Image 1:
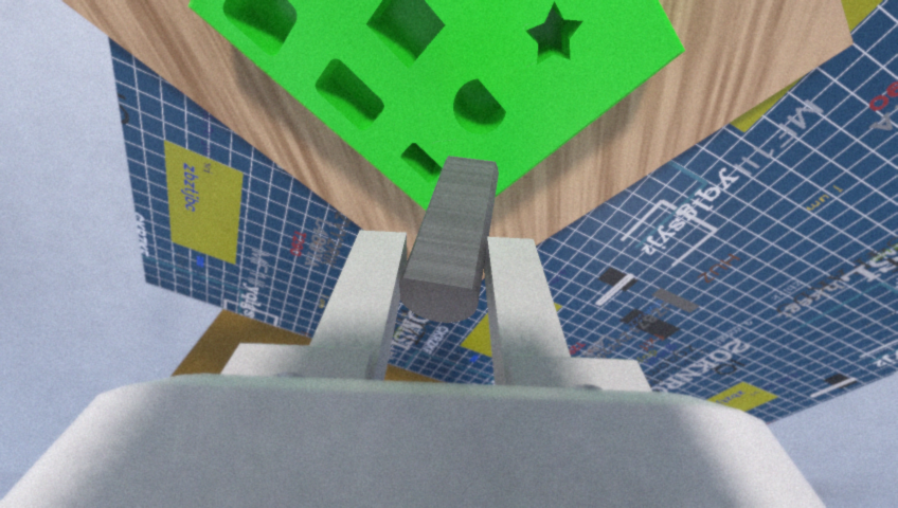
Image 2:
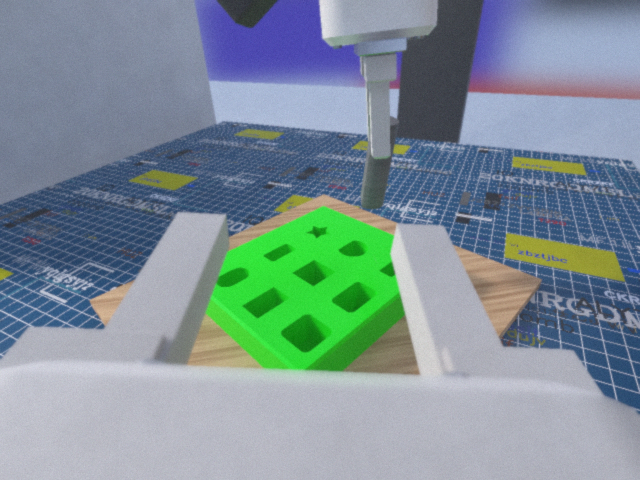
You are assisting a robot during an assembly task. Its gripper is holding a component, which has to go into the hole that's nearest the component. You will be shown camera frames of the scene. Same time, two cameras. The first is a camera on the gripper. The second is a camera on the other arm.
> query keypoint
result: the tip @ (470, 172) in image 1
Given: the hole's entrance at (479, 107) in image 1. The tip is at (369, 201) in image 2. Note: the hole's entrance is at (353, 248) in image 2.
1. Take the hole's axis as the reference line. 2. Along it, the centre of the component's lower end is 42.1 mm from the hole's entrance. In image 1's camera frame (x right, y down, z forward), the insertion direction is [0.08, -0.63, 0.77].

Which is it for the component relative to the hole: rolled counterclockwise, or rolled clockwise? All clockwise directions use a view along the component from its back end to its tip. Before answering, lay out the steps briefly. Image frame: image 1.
Across its tip, its midline runs from (443, 169) to (498, 176)
Matched to the hole, that would run from (450, 153) to (489, 191)
So it's rolled about 42° counterclockwise
Answer: Counterclockwise
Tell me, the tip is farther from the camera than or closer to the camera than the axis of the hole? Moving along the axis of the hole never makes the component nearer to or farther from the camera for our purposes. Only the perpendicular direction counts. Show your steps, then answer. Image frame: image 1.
Image 1: tip at (470, 172), hole at (479, 107)
Image 2: tip at (369, 201), hole at (353, 248)
Let g be the gap along the axis, d the offset away from image 1's camera, and s the offset to the right in image 1
s ≈ -1.3 mm
In image 1 it looks 22.9 mm out along the axis: 0.29 g + 0.96 d + 0.01 s = 22.9
In image 2 it looks 34.7 mm out along the axis: 0.84 g + 0.02 d + 0.55 s = 34.7
Solving: g = 41.9 mm, d = 11.2 mm
Answer: Farther
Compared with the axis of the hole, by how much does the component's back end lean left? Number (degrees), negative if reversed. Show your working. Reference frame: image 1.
Tip at (470, 172)
50 mm back along its center line: (445, 267)
If it were straight, that would be at (461, 257)
The difference has a component of 15.9 px left
At about 3.65 px/mm, that's 15.9 / 3.65 = 4.4 mm
Its back end leans asin(4.4 / 50) = 5° that way, so its tip points right
Answer: 5
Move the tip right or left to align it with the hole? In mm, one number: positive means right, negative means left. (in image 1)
1.3
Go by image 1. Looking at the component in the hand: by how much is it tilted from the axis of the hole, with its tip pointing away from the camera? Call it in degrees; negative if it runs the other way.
-5
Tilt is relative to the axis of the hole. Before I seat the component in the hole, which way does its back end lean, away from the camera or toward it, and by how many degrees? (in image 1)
Away from the camera, by 5 degrees.
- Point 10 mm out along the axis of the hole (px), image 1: (479, 115)
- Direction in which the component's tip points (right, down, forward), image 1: [0.17, -0.69, 0.70]
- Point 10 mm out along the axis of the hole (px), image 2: (353, 237)
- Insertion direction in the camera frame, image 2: [0.03, 0.85, 0.53]
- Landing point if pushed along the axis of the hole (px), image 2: (367, 249)
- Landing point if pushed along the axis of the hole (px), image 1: (474, 132)
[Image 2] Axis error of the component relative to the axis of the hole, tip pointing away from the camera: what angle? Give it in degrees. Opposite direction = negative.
5
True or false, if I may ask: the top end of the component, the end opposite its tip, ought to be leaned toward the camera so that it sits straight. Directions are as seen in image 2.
False
